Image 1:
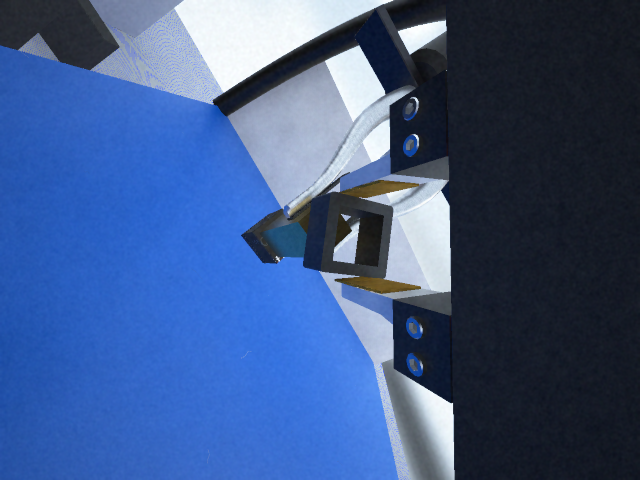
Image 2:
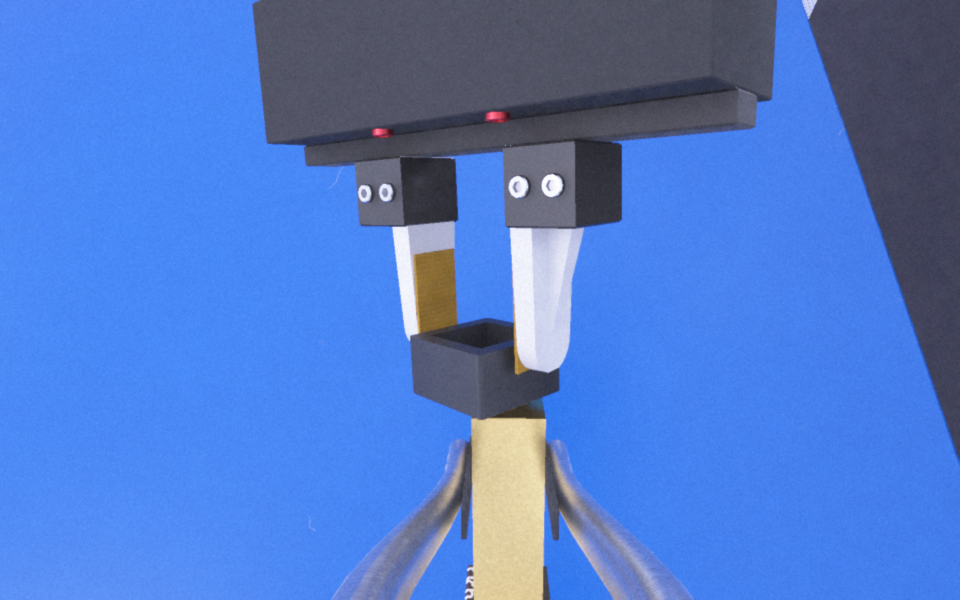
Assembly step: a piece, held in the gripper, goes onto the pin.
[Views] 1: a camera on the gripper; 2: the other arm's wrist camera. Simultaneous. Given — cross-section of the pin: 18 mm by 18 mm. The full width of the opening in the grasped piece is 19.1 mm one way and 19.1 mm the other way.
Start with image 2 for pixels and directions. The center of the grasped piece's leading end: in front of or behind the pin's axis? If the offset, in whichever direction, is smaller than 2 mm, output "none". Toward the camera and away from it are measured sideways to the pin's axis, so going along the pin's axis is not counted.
none
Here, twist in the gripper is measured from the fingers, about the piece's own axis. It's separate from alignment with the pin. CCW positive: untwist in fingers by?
+9.6°
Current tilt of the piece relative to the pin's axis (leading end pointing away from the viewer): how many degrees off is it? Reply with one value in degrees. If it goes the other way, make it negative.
-2.6
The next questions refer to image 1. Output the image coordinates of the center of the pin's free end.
[326, 226]
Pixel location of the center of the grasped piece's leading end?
[337, 237]
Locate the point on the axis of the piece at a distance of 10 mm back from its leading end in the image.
[351, 237]
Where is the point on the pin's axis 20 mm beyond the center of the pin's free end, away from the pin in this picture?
[354, 221]
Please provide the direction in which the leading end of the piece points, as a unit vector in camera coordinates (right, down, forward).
[-0.43, 0.01, 0.90]
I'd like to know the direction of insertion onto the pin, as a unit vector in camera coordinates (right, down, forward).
[-0.44, 0.07, 0.90]
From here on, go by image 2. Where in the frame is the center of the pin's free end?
[508, 403]
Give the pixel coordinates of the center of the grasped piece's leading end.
[485, 391]
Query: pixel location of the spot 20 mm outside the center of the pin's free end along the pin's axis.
[508, 328]
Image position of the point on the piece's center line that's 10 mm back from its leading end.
[484, 354]
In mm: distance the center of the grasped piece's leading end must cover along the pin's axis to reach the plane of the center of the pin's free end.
3.1 mm
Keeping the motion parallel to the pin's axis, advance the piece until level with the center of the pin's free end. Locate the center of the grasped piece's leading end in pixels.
[486, 403]
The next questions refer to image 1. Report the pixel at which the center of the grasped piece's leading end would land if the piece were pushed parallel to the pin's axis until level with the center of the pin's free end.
[333, 237]
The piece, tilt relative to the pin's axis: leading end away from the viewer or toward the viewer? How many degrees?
1.4 deg away
